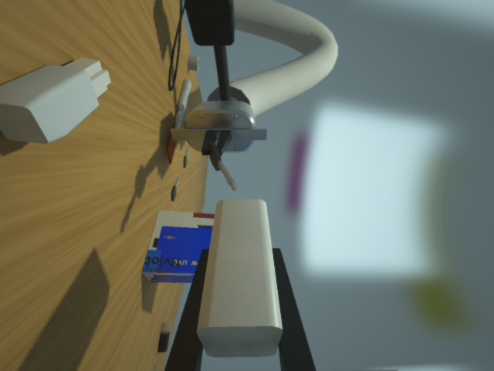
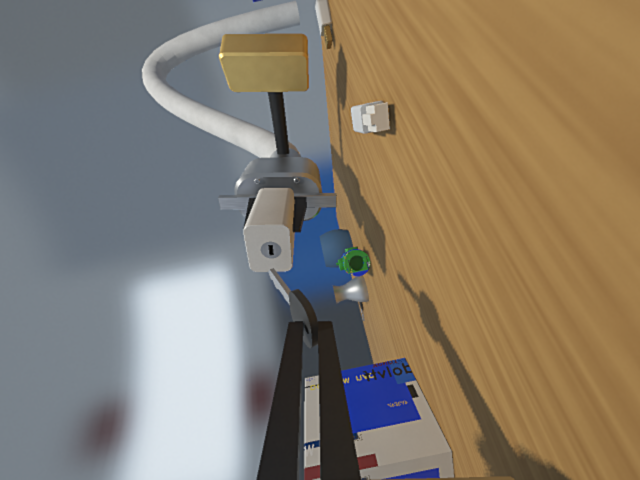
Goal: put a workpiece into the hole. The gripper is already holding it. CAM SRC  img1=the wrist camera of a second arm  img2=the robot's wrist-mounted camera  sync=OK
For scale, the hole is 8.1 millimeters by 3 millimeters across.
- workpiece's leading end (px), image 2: (270, 272)
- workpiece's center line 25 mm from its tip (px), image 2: (287, 296)
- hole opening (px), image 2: (271, 250)
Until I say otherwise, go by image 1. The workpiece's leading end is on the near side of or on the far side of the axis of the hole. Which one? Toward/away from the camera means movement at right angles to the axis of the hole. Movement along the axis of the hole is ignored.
near side
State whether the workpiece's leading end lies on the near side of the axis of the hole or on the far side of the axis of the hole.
near side
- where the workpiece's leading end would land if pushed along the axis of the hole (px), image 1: (234, 217)
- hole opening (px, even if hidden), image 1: (239, 221)
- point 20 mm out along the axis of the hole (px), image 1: (239, 199)
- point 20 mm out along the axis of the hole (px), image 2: (267, 269)
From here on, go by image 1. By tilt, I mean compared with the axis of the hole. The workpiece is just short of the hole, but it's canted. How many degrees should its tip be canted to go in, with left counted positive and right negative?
+27°
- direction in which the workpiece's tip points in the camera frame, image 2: [-0.48, -0.34, 0.81]
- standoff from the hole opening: 2.66 cm
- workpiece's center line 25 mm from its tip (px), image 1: (222, 168)
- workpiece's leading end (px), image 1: (235, 189)
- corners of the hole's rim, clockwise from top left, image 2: (268, 245), (272, 245), (273, 255), (269, 255)
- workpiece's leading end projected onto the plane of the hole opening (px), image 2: (275, 245)
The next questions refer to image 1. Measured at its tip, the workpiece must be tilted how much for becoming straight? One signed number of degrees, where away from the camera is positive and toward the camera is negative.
-7°
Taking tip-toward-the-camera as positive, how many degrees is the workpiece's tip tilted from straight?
-7 degrees
